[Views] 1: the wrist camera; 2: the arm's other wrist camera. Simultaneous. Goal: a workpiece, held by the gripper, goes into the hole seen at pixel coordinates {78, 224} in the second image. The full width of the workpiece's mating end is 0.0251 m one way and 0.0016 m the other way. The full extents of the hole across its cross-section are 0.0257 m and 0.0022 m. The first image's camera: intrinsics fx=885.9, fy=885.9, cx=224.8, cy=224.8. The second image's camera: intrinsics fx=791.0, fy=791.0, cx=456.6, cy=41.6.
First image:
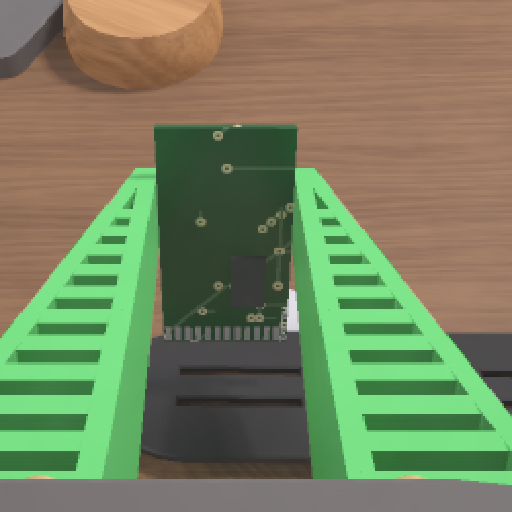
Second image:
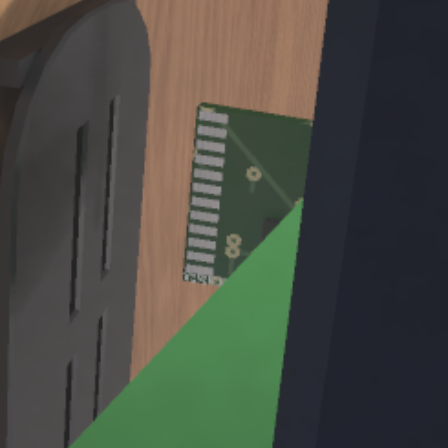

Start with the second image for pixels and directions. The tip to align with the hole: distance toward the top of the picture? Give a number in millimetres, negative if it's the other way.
-5.6
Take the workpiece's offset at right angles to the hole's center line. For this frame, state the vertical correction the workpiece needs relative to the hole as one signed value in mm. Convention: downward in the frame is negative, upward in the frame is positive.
-5.6 mm
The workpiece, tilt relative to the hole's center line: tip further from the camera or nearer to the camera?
Further
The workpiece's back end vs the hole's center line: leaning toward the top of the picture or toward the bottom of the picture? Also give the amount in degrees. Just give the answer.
1° down
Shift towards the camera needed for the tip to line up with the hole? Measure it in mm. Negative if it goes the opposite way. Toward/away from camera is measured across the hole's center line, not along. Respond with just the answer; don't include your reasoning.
+3.4
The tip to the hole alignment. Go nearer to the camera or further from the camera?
Nearer
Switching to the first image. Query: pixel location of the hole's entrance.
(239, 401)
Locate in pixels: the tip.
(224, 339)
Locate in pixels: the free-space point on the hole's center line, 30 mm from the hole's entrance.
(241, 283)
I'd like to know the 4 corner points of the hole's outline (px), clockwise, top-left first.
(178, 396), (301, 397), (302, 405), (177, 404)
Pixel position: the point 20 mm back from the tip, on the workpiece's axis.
(225, 260)
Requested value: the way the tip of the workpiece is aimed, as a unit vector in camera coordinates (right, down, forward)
[0.00, 0.83, 0.56]
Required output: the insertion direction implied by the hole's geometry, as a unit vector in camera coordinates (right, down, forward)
[0.00, 0.85, 0.53]
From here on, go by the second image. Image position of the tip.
(191, 193)
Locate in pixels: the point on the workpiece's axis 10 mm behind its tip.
(267, 205)
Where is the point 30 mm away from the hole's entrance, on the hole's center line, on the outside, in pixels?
(322, 257)
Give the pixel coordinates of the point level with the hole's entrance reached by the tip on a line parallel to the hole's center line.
(99, 180)
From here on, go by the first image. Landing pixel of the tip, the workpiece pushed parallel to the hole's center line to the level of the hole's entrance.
(224, 381)
